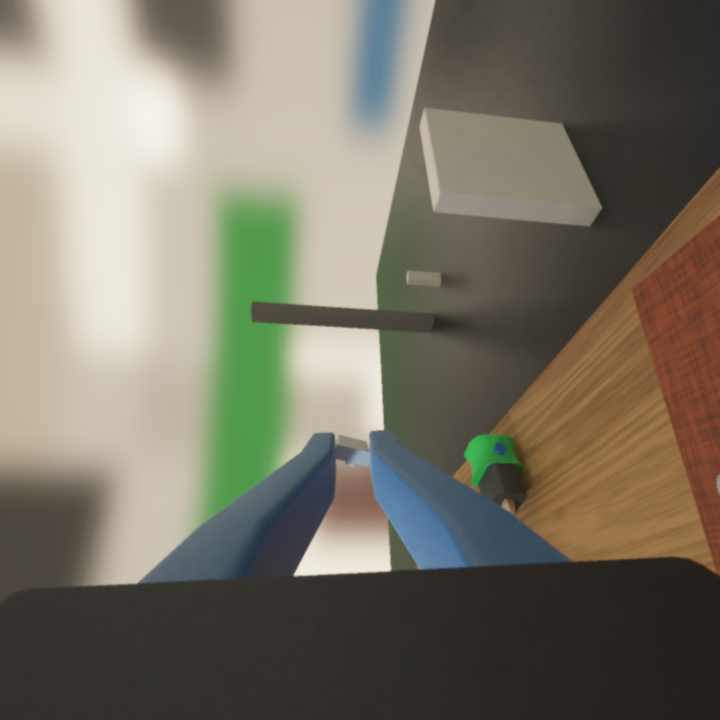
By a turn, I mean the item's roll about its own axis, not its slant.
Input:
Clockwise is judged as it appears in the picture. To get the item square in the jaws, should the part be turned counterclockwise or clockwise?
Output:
counterclockwise

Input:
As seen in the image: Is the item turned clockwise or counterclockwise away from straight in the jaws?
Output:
clockwise

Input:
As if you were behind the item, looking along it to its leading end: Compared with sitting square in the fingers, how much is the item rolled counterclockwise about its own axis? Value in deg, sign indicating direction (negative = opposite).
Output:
-16.9
